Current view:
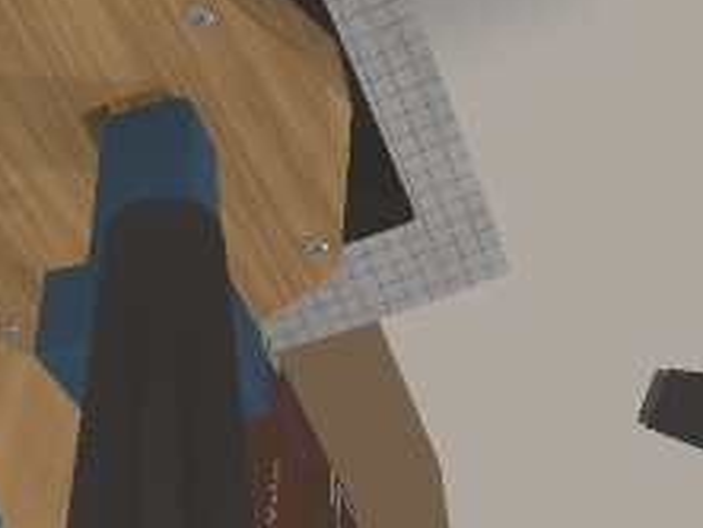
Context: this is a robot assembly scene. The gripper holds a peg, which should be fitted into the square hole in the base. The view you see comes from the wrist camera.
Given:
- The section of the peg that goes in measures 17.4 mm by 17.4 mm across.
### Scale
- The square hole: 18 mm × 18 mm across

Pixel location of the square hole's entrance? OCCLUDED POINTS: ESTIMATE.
[140, 140]
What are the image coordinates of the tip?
[159, 141]
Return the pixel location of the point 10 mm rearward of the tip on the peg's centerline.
[159, 178]
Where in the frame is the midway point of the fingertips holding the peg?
[165, 297]
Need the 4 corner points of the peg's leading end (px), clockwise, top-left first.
[96, 120], [187, 92], [221, 162], [134, 186]
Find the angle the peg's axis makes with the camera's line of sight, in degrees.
40°
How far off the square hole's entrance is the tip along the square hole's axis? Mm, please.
3.7 mm
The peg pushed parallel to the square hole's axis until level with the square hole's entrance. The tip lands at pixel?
[161, 130]
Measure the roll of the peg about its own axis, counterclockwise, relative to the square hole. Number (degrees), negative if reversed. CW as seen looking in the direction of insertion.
-4
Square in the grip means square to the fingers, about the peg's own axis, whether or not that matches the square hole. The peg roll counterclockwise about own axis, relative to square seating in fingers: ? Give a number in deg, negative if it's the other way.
+21
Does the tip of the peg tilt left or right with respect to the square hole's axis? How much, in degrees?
Left, 4°
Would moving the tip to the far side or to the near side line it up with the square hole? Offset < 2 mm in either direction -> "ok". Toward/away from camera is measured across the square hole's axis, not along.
Far side
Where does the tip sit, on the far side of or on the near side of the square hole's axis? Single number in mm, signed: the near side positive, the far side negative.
+2.8
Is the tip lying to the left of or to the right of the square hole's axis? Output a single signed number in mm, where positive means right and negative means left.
+3.7
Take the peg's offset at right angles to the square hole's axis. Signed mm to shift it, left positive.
3.7 mm
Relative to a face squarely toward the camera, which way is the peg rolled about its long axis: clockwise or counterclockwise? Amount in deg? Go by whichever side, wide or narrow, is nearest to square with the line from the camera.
Counterclockwise, 23°
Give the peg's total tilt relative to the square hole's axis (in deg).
5°
